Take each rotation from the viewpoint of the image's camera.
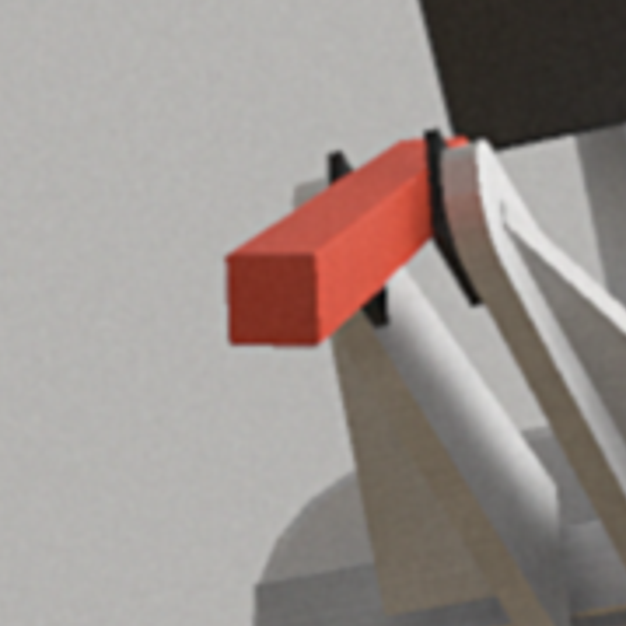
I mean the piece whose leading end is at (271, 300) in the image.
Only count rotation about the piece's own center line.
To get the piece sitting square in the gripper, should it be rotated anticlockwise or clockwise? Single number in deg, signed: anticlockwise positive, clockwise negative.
12
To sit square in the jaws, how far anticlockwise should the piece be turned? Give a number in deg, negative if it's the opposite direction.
12
